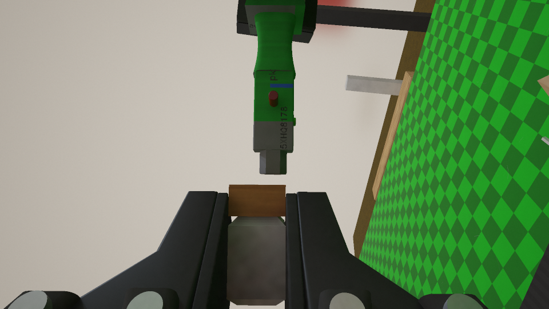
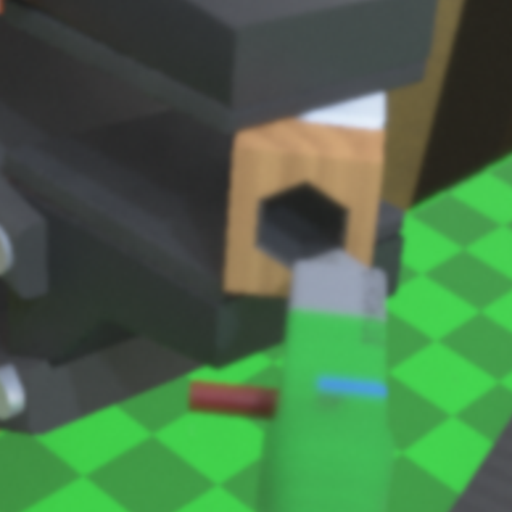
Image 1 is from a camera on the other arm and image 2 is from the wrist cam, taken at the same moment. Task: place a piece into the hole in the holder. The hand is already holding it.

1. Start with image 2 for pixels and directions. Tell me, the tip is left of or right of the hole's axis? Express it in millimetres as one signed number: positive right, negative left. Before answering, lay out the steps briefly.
Tip at (334, 285), hole at (301, 228)
Gap along the axis ≈ 2.4 mm
Pushed straight in, it lands at (336, 270)
Its miss has a component of 38.1 px right
Scale that way ≈ 13.79 px/mm
Offset = 38.1 / 13.79 = 2.8 mm
Answer: 2.8
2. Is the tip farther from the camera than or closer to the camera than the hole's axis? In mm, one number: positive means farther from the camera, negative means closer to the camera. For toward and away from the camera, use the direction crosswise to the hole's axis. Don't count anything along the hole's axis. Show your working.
Image 2: tip at (334, 285), hole at (301, 228)
Image 1: tip at (273, 174), hole at (258, 184)
Let g be the gap along the axis, d the offset away from image 2's camera, and s the offset to the right in image 2
s ≈ 2.8 mm
In image 2 it looks 3.8 mm out along the axis: 0.44 g + 0.9 d - 0.03 s = 3.8
In image 1 it looks 2.4 mm out along the axis: 1.0 g = 2.4
Solving: g = 2.4 mm, d = 3.1 mm
Answer: 3.1
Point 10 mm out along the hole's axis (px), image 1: (259, 139)
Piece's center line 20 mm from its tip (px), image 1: (274, 89)
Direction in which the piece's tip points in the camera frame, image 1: [-0.01, 0.99, -0.11]
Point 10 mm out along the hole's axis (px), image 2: (293, 295)
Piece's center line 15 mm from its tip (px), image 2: (328, 402)
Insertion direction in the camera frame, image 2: [0.01, -0.51, 0.86]
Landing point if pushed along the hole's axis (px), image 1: (272, 184)
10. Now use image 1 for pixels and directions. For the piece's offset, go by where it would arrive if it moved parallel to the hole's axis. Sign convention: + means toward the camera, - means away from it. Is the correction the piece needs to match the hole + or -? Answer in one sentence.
The correction is +.
